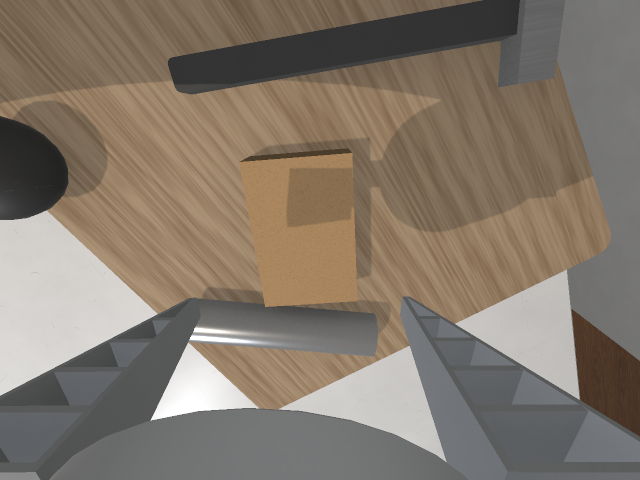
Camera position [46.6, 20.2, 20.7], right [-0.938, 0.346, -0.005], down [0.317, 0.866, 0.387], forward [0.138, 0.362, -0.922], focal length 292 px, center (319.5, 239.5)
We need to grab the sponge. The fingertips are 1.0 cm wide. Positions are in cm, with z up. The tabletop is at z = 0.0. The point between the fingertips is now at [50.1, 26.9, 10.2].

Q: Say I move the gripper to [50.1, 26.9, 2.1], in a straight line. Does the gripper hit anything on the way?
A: No
